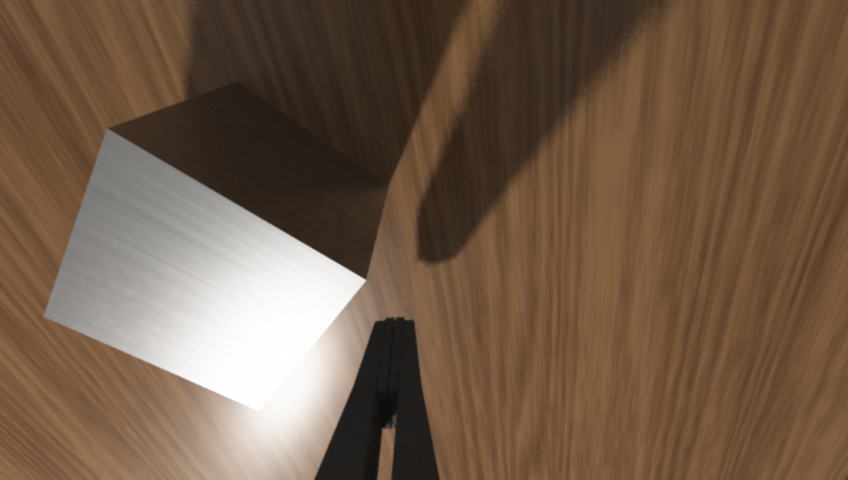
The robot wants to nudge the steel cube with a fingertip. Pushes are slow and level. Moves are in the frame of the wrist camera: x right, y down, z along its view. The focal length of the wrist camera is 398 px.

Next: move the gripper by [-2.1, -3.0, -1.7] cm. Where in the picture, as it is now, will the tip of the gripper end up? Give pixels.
[285, 203]

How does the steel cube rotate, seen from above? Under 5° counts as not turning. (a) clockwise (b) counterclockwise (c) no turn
b
